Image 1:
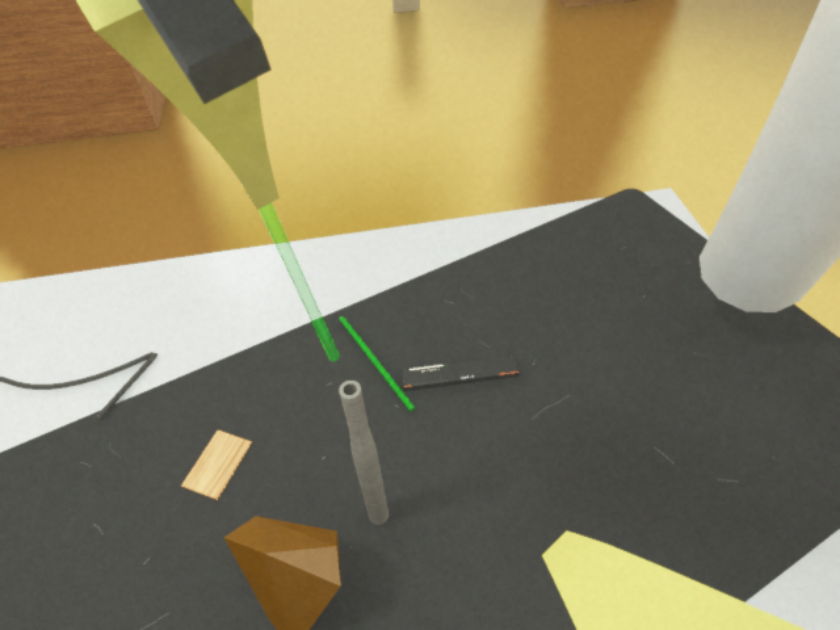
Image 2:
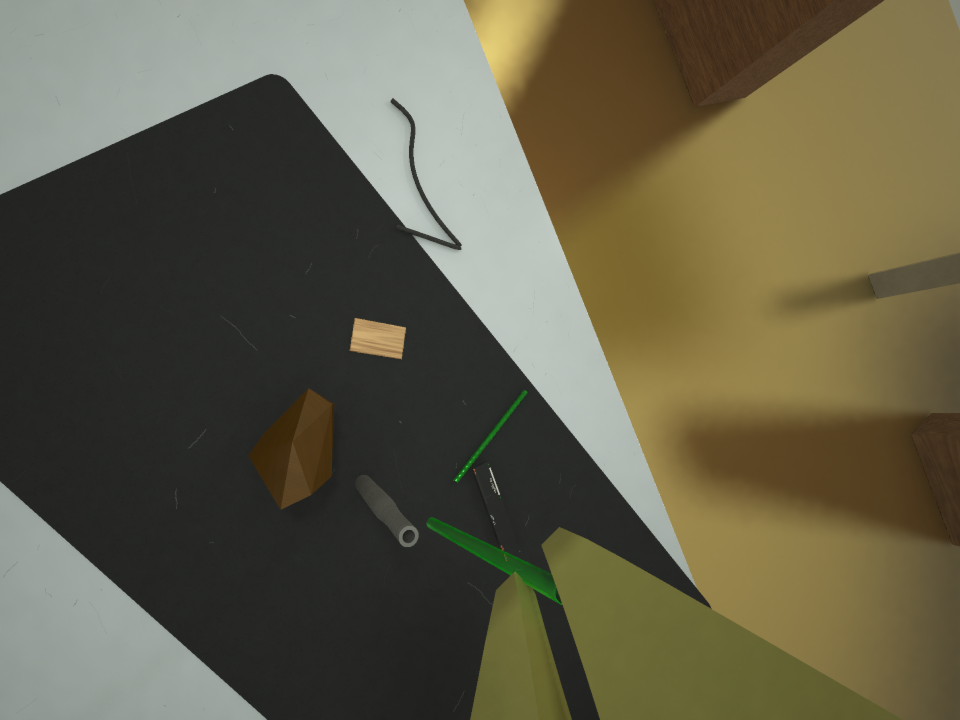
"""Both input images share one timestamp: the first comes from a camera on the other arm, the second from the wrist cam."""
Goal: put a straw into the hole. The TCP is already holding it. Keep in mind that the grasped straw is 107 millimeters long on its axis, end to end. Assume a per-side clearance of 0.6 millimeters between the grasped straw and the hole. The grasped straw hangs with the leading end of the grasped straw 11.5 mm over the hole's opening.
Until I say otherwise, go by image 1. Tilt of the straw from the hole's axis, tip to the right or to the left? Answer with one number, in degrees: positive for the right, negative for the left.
7

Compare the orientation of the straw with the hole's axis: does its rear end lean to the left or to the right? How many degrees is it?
Left, 7 degrees

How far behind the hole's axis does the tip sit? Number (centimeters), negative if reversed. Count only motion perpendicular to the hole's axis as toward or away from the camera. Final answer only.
1.06
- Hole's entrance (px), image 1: [349, 389]
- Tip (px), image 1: [334, 357]
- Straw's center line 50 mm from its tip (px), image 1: [298, 278]
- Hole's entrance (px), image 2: [408, 536]
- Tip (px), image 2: [431, 522]
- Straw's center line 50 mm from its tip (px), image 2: [470, 543]
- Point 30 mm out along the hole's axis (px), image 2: [427, 557]
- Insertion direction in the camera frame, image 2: [-0.37, 0.13, 0.92]
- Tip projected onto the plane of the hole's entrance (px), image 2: [424, 516]
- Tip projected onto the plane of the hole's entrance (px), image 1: [338, 372]
